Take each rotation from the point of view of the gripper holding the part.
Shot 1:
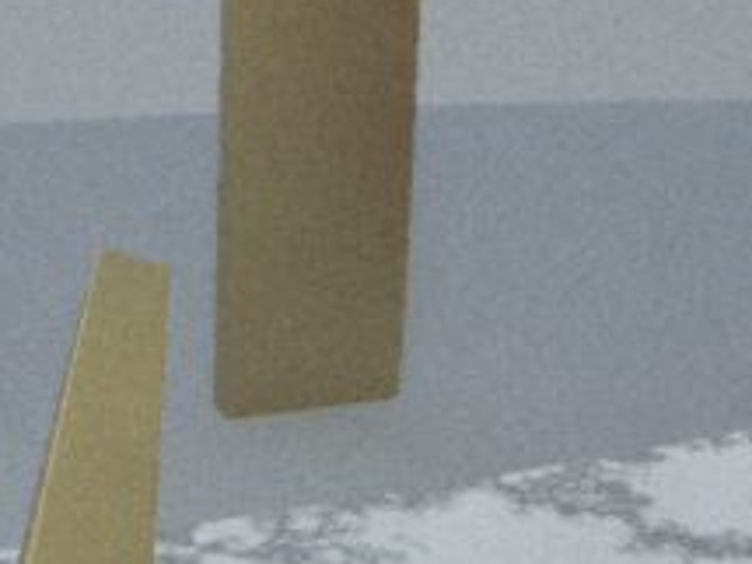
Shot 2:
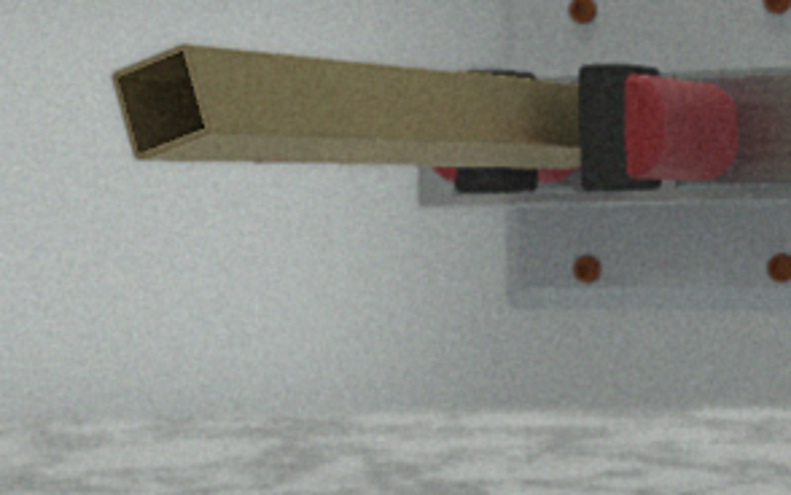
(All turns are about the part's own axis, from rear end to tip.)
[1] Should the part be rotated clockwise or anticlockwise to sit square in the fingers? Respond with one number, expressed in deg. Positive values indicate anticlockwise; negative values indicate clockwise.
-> 17
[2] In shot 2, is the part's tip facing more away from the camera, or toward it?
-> toward
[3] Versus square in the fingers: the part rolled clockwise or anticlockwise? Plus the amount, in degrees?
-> clockwise, 17 degrees
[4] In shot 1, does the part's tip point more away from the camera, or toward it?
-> away
